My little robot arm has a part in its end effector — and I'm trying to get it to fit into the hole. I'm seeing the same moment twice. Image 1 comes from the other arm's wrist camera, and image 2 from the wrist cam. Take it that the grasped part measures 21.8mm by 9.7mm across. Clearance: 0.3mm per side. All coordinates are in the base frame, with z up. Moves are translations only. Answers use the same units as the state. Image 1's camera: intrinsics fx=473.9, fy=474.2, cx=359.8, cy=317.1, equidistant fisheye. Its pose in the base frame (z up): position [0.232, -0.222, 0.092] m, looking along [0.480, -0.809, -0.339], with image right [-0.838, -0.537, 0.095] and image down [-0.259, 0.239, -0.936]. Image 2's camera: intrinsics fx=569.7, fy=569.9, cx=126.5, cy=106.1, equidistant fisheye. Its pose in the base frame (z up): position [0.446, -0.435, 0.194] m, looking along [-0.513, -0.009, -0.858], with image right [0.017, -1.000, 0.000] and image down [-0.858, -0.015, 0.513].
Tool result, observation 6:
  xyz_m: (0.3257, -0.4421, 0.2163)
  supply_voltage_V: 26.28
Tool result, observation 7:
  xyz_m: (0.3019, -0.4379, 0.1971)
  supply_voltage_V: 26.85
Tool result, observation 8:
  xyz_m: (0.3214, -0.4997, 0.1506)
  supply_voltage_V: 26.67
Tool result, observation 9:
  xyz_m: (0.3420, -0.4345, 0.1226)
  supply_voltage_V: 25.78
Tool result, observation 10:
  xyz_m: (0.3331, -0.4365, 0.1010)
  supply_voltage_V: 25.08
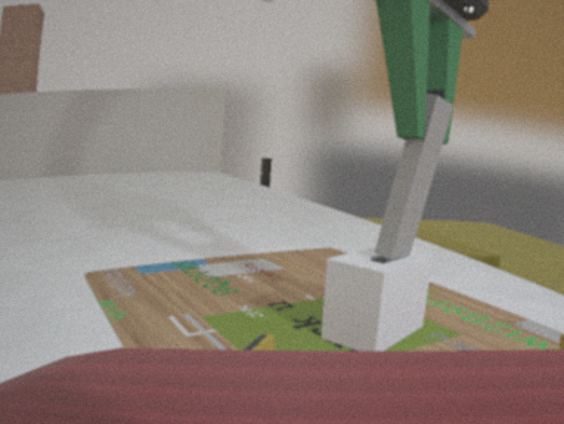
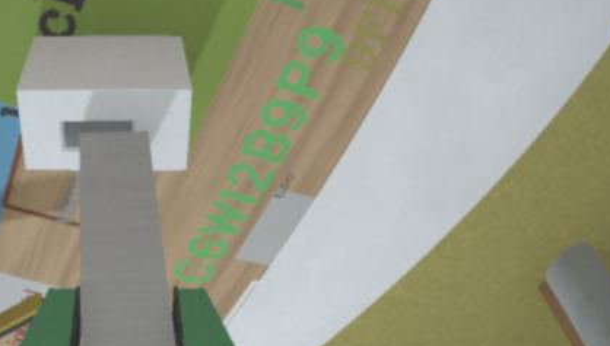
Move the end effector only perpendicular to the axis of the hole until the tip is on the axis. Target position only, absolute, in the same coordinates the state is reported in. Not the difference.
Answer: (0.3346, -0.4313, 0.1010)
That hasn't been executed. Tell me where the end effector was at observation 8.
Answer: (0.3214, -0.4997, 0.1506)
